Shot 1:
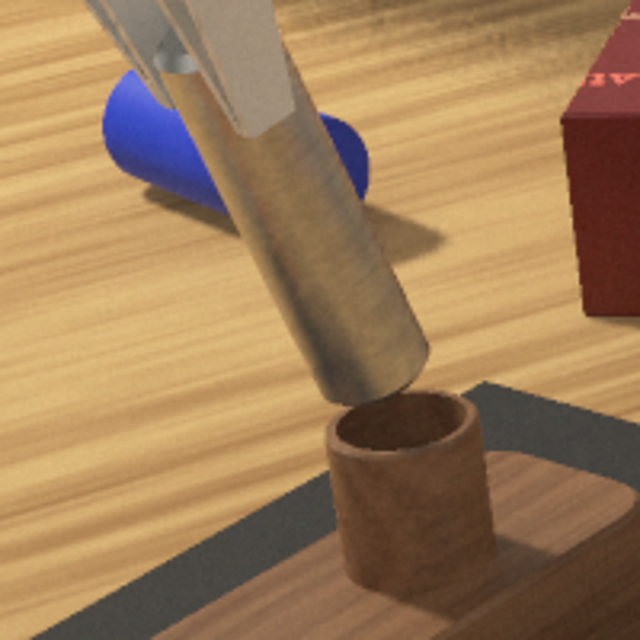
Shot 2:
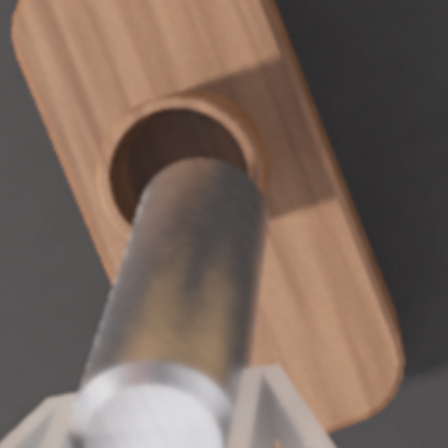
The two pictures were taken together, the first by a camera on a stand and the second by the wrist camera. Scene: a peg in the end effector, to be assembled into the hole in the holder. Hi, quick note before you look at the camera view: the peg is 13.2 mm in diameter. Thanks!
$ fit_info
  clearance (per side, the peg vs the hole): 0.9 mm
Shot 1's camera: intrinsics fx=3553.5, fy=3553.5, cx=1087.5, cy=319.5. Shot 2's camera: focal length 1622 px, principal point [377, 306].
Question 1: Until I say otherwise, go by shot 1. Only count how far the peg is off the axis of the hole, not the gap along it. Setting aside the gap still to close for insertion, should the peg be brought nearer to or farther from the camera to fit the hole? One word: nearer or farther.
farther
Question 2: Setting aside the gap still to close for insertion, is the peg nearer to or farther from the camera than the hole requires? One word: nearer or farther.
nearer
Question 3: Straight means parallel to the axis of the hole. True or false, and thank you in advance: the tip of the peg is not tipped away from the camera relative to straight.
False
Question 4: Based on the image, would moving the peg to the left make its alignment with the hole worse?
Yes
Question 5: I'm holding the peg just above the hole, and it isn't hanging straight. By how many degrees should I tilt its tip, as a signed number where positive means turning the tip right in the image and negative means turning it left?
-15°
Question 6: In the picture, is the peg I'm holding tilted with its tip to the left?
No
